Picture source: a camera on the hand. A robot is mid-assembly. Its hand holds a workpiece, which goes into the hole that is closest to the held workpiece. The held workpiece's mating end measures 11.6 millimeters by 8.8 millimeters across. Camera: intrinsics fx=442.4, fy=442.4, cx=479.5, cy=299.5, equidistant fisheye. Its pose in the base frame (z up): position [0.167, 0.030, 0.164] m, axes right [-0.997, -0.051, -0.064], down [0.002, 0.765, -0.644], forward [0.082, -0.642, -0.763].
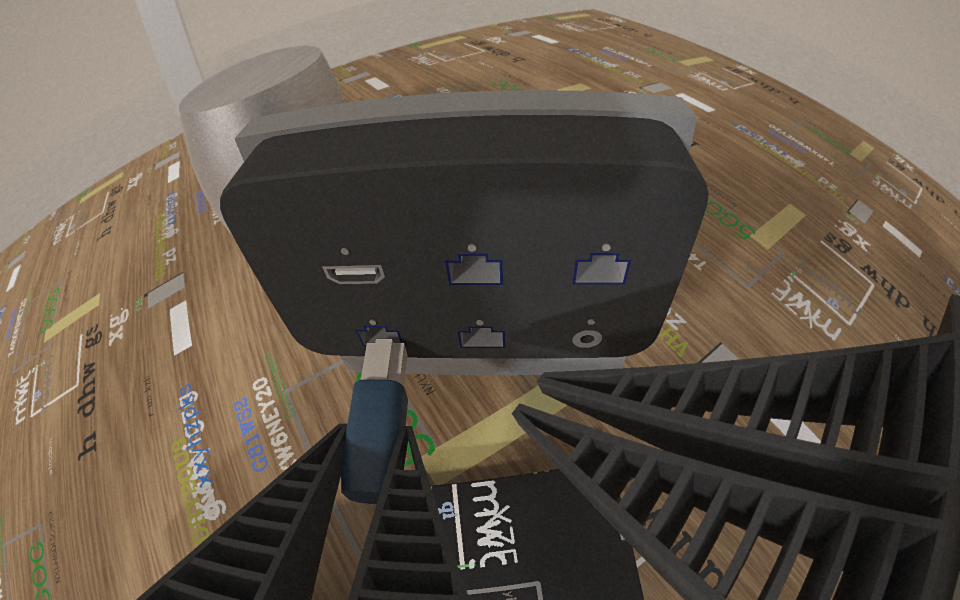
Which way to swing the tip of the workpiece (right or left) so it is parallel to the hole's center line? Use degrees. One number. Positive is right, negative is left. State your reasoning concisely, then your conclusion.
Tip at (387, 348)
30 mm back along its center line: (375, 438)
If it were straight, that would be at (370, 438)
The difference has a component of 5.0 px right
At about 3.64 px/mm, that's 5.0 / 3.64 = 1.4 mm
Its tail end leans asin(1.4 / 30) = 3° that way, so its tip points left
Final answer: 3
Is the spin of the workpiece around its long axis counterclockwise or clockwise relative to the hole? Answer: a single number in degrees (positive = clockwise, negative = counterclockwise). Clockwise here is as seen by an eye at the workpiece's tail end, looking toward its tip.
3
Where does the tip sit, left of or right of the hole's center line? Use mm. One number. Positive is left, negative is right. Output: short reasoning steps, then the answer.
Tip at (387, 348), hole at (380, 338)
Gap along the axis ≈ 2.1 mm
Pushed straight in, it lands at (388, 342)
Its miss has a component of 9.2 px right
Scale that way ≈ 3.21 px/mm
Offset = 9.2 / 3.21 = 2.9 mm
Final answer: -2.9
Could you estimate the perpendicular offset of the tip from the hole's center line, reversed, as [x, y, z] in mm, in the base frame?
[2.3, 0.0, 2.1]
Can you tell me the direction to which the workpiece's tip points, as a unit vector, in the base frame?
[0.05, -1.00, 0.00]
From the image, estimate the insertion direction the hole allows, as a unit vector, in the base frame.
[0.00, -1.00, 0.00]
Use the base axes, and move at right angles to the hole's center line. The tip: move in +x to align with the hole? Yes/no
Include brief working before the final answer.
Move right ≈ -2.9 mm, along [-0.94, 0.00, -0.35]
Move away from the camera ≈ -1.1 mm, along [0.35, 0.00, -0.94]
x: -2.9 × -0.94 + -1.1 × 0.35 = 2.3 mm
Final answer: Yes
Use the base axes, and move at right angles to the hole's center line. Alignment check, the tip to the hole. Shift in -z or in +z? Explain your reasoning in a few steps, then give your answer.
Move right ≈ -2.9 mm, along [-0.94, 0.00, -0.35]
Move away from the camera ≈ -1.1 mm, along [0.35, 0.00, -0.94]
z: -2.9 × -0.35 + -1.1 × -0.94 = 2.0 mm
Final answer: +z
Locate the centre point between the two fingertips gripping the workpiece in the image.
(375, 431)
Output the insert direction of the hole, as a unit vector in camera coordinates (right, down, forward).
[0.05, -0.77, 0.64]
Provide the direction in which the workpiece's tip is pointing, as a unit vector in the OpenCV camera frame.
[0.00, -0.77, 0.64]
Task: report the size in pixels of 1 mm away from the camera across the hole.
1.8
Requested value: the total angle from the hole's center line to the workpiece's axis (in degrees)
3
